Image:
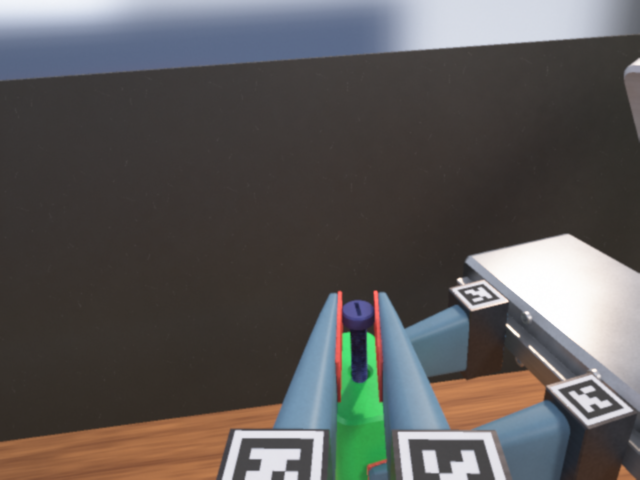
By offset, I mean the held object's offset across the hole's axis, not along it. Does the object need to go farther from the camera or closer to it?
Farther from the camera, by 3.0 mm.
